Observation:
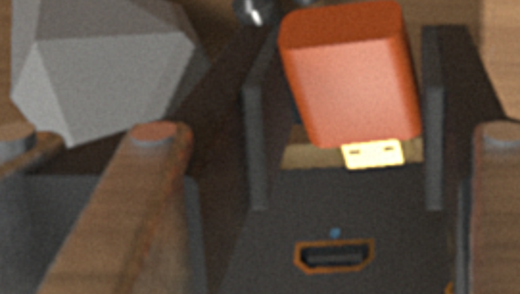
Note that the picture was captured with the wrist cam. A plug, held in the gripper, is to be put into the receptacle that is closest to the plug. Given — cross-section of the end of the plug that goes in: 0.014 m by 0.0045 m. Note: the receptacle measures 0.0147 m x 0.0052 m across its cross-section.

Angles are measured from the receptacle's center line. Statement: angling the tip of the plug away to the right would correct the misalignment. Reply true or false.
false

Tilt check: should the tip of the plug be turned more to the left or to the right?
left

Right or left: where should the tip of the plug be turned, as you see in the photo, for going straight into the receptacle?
left

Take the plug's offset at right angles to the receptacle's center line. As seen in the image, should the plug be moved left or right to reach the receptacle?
Left

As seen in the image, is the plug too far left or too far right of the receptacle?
Too far right

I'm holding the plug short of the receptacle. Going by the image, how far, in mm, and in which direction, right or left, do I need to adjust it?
11 mm, left
